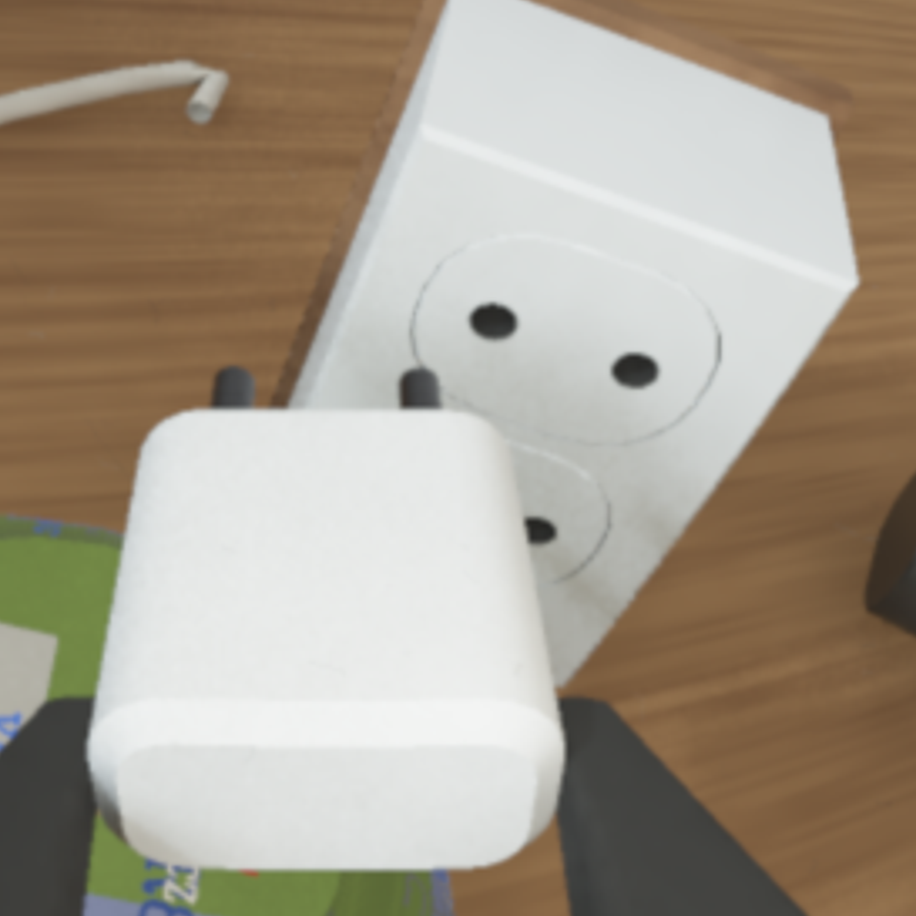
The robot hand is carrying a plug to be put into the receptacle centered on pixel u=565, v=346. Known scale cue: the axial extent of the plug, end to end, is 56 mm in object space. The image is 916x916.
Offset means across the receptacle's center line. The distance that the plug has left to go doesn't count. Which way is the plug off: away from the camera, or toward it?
toward

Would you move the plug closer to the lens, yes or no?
No

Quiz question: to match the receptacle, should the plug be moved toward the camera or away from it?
Away from it

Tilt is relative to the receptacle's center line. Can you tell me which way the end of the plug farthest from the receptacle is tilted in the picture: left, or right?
Right

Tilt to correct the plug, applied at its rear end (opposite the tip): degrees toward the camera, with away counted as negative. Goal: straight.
-11°

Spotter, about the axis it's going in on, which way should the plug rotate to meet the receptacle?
Clockwise

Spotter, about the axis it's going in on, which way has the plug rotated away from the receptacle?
Counterclockwise

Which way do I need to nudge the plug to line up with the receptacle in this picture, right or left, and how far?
Right, 25.7 mm

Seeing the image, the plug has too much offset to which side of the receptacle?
The left
